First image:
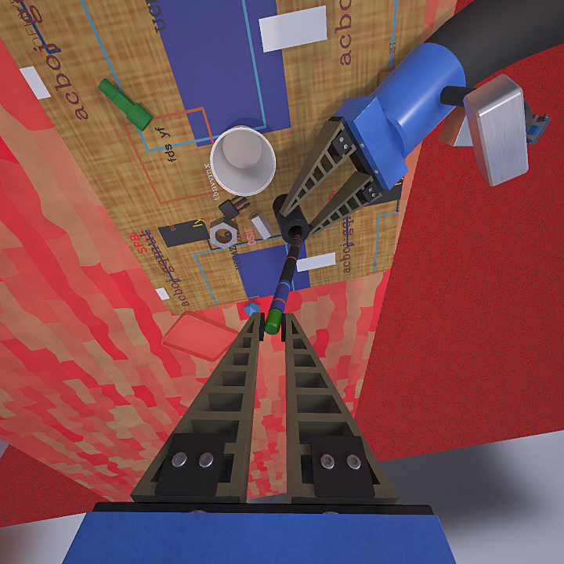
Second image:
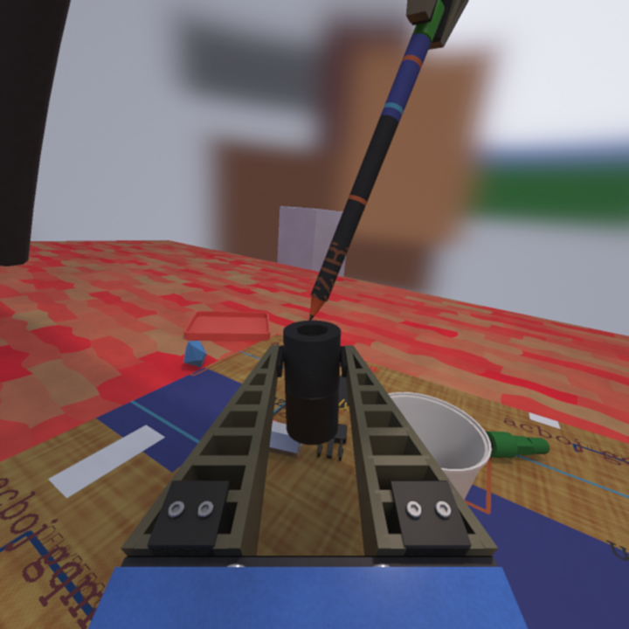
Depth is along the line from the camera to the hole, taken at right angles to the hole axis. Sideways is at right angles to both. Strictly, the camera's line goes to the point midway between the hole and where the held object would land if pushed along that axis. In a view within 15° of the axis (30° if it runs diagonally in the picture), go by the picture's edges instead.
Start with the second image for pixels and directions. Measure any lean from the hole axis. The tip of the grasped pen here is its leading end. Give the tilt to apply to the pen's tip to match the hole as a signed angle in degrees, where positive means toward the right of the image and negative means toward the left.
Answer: +21.5°

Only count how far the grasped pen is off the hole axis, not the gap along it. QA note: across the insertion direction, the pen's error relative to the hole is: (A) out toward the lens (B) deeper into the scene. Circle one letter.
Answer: A

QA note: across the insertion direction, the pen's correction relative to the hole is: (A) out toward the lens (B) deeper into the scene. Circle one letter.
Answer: B

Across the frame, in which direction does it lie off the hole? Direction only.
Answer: left

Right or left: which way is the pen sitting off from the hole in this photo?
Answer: left

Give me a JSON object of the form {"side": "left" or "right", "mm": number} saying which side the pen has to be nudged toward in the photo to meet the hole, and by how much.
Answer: {"side": "right", "mm": 0.9}

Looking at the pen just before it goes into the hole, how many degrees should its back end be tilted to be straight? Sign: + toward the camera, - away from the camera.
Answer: +8.0°
